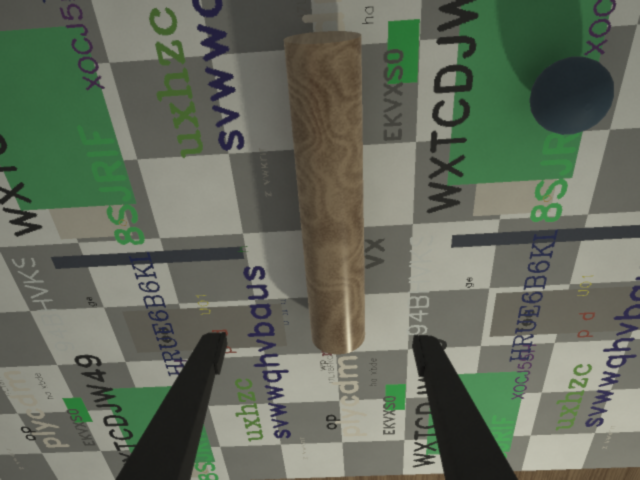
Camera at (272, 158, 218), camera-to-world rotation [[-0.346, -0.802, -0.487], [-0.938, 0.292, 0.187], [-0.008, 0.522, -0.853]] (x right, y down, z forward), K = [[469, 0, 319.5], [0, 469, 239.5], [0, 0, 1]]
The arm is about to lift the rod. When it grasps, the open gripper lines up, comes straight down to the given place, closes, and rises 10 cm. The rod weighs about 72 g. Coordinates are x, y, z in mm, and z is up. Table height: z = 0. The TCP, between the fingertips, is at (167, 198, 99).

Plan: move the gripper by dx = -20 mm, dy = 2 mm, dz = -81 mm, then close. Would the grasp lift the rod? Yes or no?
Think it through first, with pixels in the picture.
Open fingertips: (268, 254) and (392, 256)
Their height above the table: 18 mm
Way in: clear.
The fingers overlap it by 13 mm from their tips.
Width at the pads: 30 mm
Once gripped, the pads press on it about 15° from head-on.
Weight: about 72 g
Center of mass: (331, 212), 24 mm horizontally from the middle of where it's gripped
The pads can hold that.
Answer: Yes
